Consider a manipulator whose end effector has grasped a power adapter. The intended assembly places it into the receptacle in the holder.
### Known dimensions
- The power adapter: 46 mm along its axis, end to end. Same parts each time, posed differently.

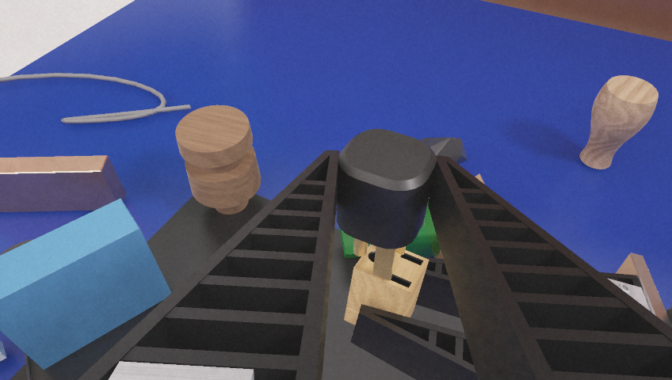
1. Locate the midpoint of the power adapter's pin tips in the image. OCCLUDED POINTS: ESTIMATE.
(375, 258)
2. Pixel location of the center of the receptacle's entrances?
(392, 263)
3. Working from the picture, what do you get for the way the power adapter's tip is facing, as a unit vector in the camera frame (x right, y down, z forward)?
[-0.03, 0.74, 0.67]

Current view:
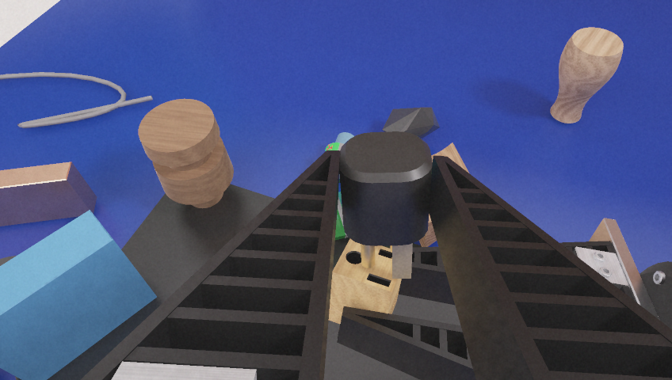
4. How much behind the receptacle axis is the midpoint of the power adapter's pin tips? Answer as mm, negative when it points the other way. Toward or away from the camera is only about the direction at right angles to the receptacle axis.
-1.0
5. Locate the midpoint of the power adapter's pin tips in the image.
(385, 263)
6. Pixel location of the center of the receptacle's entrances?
(370, 262)
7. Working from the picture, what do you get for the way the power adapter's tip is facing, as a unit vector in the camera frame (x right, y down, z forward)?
[0.07, 0.79, 0.61]
